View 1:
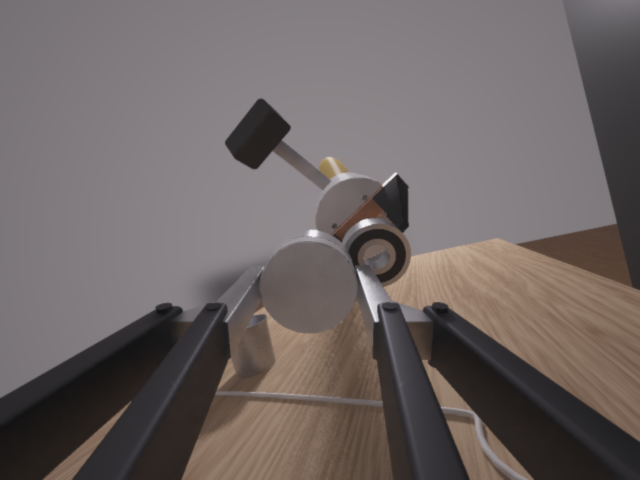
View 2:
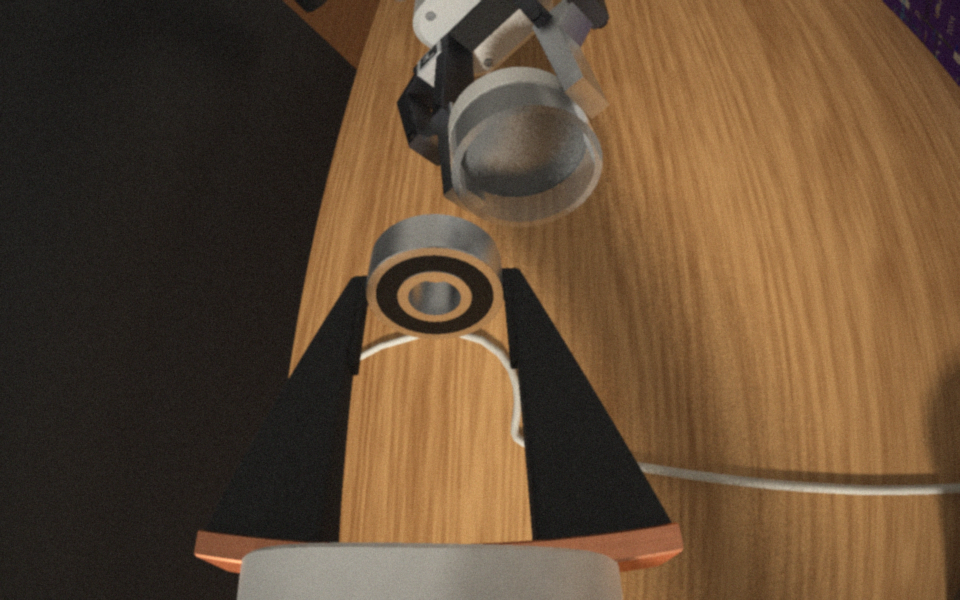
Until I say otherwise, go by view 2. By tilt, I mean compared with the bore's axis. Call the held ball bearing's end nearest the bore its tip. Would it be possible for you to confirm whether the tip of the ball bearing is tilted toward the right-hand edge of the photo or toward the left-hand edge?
It is tilted toward the right-hand edge.
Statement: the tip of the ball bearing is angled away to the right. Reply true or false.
true
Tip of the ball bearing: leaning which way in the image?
Right
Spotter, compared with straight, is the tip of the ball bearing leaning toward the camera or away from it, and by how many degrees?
Away from the camera, 3°
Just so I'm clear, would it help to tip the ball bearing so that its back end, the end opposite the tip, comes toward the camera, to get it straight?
No
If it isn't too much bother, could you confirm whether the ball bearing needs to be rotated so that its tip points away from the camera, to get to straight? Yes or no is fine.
No
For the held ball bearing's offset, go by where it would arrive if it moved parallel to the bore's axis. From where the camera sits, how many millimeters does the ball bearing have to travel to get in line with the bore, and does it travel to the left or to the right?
29.2 mm, to the right
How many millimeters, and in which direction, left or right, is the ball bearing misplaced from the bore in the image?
29.2 mm, left
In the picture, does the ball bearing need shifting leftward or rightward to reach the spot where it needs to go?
It needs shifting rightward.
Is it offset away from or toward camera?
Away
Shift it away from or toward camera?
Toward
